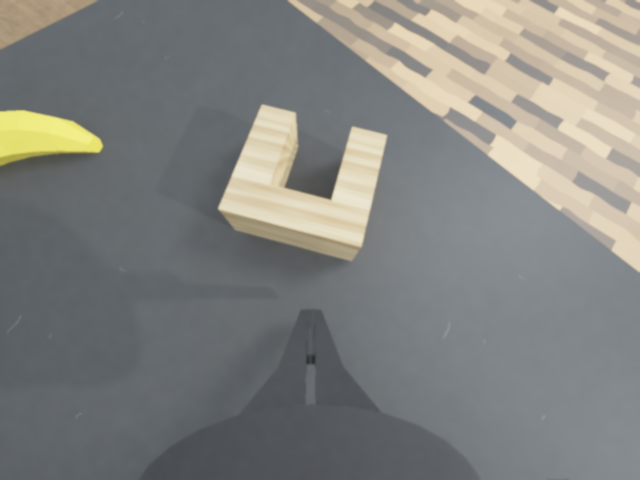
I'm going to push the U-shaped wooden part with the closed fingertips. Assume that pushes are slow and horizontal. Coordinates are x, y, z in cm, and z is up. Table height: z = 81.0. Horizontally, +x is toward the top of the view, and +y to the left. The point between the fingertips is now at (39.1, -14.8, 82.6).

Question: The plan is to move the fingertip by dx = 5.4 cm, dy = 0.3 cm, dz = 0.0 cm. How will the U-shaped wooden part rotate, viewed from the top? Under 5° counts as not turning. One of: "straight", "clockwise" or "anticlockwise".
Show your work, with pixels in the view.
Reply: The push goes from (311, 313) to (306, 215).
In the view, it goes mostly up.
The center of mass is at (305, 191).
The push's line passes through the center of mass.
Pushing up, through the center of mass, slides it with almost no turn.
Answer: straight

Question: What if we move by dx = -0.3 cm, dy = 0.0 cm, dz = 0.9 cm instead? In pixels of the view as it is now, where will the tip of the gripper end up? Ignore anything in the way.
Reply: (310, 317)
